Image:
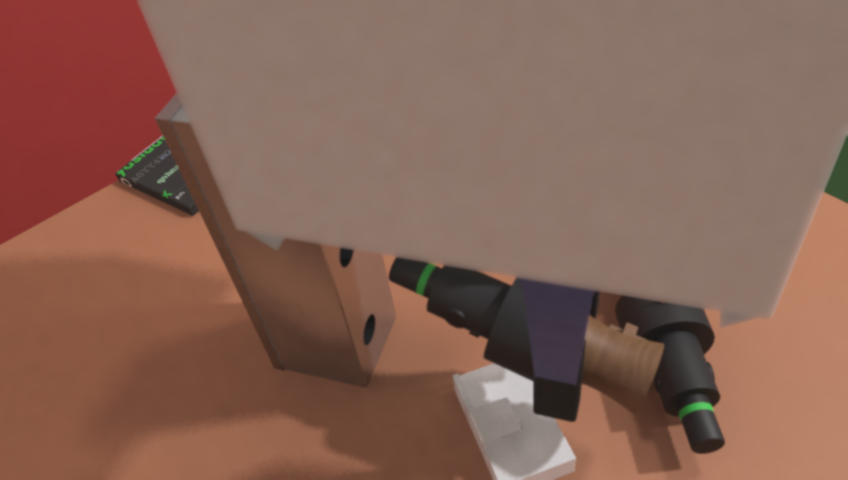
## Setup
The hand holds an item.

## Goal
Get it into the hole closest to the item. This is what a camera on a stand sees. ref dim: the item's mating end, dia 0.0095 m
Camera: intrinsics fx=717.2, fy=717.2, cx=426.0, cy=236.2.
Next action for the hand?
Tilt the item's tail end 14° toward the top of the picture and 3° to the near side, pivoting on its tip. Move the item 2.2 mm toward the top of the picture and 4.0 mm to the near side. Then push it straight in.

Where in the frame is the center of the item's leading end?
(395, 265)

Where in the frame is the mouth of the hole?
(347, 249)

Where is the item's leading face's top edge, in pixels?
(402, 251)

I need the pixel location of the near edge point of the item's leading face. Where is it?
(391, 265)

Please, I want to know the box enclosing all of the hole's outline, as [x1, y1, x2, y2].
[339, 232, 354, 267]

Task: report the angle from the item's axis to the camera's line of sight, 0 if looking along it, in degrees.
75°

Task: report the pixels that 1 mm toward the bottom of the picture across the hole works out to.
3.5

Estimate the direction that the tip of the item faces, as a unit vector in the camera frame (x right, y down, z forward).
[-0.89, -0.39, 0.24]

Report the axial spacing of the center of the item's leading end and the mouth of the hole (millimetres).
14.1 mm

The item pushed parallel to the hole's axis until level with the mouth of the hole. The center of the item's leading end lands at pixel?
(350, 258)
